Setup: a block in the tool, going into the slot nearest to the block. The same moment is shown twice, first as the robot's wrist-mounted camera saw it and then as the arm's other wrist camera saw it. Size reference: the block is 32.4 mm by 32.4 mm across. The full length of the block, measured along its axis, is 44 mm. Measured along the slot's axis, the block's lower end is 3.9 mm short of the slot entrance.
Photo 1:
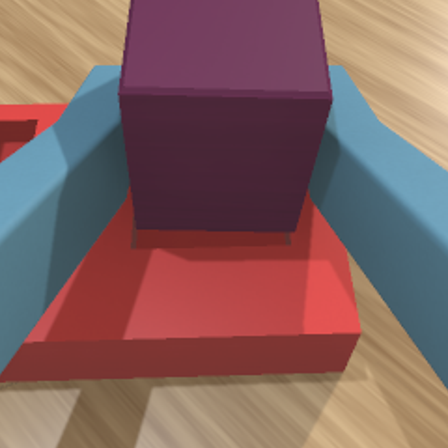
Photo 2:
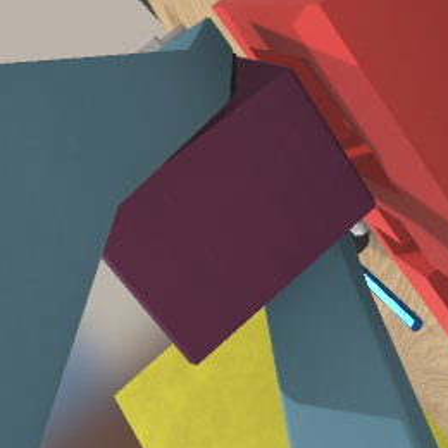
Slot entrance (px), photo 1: [209, 181]
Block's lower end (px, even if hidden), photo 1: [215, 167]
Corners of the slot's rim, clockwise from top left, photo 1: [139, 125], [277, 122], [291, 245], [130, 249]
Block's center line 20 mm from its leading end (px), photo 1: [219, 110]
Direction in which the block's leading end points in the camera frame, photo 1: [-0.04, 0.62, 0.79]
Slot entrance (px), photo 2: [318, 115]
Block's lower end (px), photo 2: [298, 121]
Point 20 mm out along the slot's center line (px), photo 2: [244, 178]
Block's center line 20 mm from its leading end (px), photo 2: [222, 182]
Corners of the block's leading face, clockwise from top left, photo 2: [234, 55], [292, 68], [374, 199], [303, 159]
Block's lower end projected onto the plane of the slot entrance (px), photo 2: [312, 109]
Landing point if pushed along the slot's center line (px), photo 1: [216, 177]

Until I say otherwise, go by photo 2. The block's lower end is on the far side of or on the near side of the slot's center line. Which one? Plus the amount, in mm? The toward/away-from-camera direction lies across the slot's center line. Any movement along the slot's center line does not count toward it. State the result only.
0.3 mm to the far side

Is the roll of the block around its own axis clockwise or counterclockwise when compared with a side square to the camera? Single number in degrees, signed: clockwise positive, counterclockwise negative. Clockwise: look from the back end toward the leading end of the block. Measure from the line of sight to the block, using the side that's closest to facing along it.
24

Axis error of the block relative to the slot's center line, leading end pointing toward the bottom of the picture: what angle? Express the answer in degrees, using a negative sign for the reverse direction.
1

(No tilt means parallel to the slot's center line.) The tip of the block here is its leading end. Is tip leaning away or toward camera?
away

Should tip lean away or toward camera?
toward
